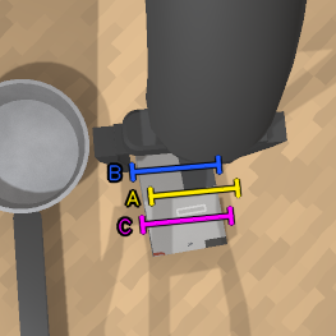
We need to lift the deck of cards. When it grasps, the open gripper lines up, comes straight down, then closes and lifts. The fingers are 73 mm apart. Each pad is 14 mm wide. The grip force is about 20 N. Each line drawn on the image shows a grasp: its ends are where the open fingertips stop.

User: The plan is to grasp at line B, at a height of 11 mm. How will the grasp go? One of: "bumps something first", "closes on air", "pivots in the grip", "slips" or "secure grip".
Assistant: secure grip
